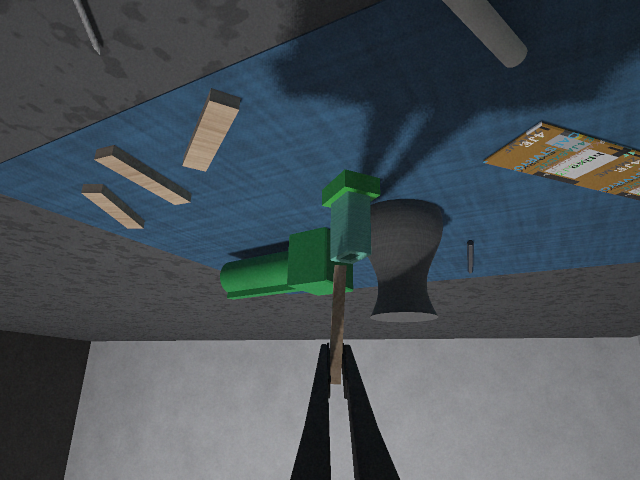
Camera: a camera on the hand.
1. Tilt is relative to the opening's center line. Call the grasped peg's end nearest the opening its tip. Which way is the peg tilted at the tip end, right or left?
Right
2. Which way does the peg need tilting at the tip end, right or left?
Left
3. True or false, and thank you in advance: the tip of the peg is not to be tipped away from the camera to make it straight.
False
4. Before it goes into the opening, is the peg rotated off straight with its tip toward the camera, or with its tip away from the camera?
It's rotated with its tip toward the camera.
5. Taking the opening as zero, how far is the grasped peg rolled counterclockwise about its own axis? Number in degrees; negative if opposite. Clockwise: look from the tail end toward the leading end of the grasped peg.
24.6
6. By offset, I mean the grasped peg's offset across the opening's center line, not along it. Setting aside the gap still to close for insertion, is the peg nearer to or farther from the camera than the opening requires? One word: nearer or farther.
nearer
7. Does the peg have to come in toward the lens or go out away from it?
out
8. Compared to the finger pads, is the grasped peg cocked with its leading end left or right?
Right
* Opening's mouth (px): x=350, y=257
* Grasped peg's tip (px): x=340, y=266
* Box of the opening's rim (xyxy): [339, 254, 361, 261]
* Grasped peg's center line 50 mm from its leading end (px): x=334, y=377
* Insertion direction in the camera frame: [0.02, -0.94, 0.33]
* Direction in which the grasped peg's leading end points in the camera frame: [0.06, -0.98, 0.17]
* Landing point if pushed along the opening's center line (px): x=340, y=255
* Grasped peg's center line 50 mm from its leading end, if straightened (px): x=339, y=378
